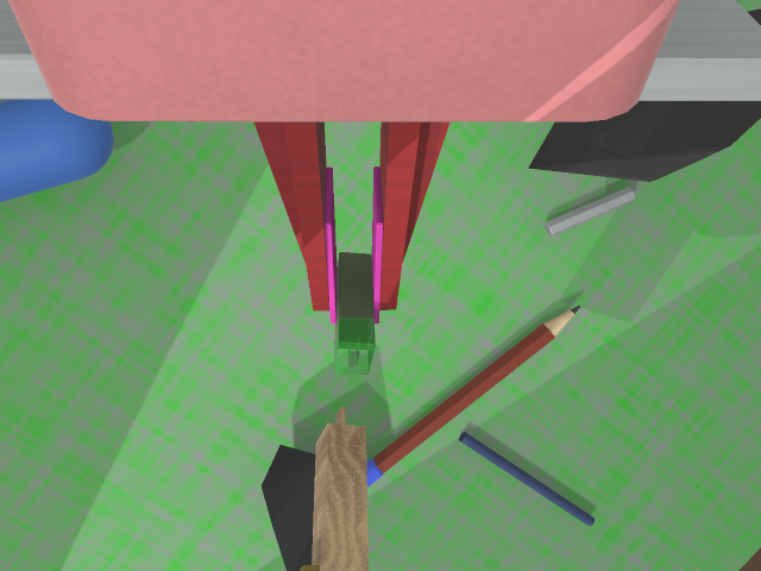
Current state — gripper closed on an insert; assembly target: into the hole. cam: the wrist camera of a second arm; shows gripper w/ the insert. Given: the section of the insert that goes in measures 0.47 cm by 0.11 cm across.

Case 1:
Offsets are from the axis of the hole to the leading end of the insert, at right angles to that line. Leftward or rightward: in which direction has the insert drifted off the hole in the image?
Leftward
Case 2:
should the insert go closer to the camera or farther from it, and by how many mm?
closer to the camera, 9.0 mm
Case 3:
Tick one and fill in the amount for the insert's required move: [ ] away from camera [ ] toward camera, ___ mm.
Toward camera, 9.0 mm
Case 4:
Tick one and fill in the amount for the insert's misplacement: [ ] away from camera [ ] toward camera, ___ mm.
Away from camera, 9.0 mm
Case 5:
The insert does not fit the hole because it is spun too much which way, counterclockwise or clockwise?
clockwise
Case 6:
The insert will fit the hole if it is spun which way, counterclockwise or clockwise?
counterclockwise
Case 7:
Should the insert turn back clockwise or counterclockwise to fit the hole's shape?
counterclockwise
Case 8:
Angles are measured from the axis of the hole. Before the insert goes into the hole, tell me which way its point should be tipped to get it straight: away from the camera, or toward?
Away
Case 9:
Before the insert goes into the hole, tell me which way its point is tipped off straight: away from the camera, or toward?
Toward
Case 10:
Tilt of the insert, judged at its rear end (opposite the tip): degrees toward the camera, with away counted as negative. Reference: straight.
-5°
